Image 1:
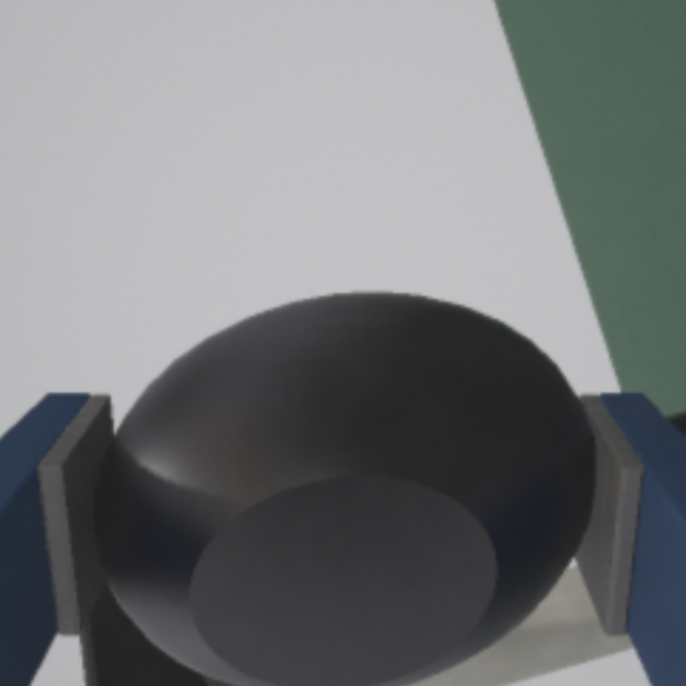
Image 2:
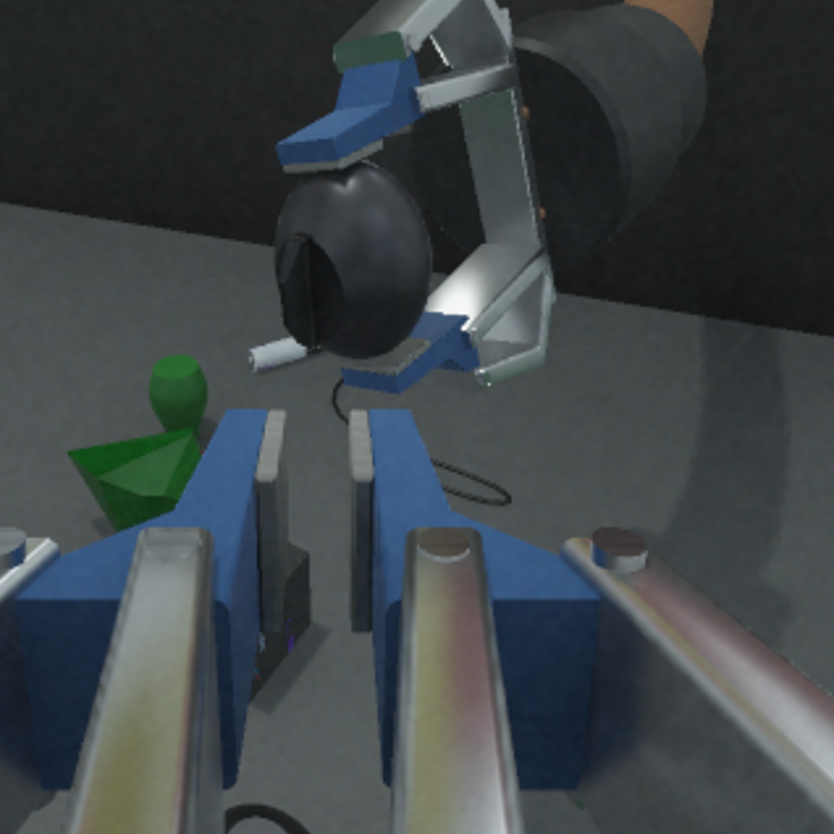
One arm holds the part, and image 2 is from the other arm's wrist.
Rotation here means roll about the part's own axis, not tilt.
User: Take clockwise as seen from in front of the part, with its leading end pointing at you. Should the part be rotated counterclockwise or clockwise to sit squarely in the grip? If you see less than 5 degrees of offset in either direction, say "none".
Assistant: counterclockwise

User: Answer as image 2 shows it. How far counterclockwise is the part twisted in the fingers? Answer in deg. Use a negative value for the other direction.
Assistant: -14.9

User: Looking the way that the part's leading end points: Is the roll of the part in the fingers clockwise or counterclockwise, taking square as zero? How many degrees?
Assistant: 14.9 degrees counterclockwise

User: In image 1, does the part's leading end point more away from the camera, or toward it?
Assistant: away
